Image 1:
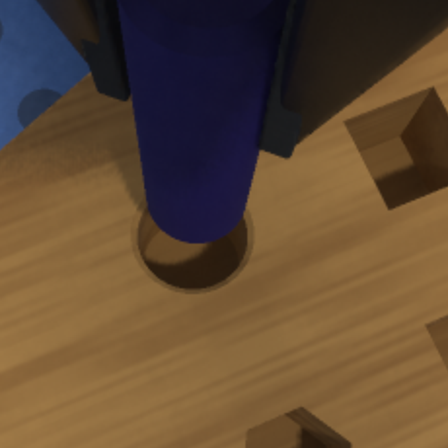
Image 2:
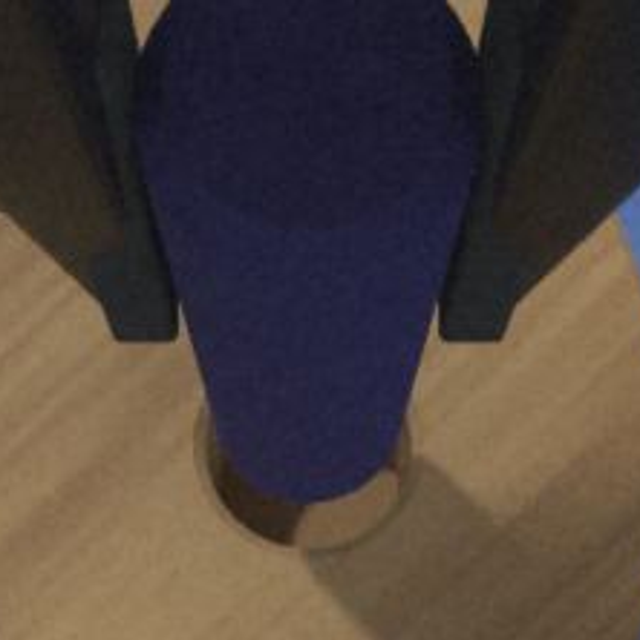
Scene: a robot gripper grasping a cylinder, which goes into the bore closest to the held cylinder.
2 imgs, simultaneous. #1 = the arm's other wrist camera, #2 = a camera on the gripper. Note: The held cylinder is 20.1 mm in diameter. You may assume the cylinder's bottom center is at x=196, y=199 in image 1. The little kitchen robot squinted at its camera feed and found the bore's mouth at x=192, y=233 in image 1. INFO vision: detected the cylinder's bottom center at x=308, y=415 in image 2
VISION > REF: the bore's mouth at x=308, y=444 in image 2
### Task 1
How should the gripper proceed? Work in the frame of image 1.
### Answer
It's lined up and straight, so slide it straight in.
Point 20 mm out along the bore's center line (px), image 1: x=194, y=200
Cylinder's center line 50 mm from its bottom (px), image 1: x=203, y=53
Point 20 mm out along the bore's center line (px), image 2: x=308, y=398
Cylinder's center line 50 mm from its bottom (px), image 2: x=308, y=215
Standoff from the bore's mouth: 17.8 mm
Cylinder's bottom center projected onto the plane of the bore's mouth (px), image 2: x=308, y=454
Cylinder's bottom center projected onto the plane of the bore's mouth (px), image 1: x=194, y=228
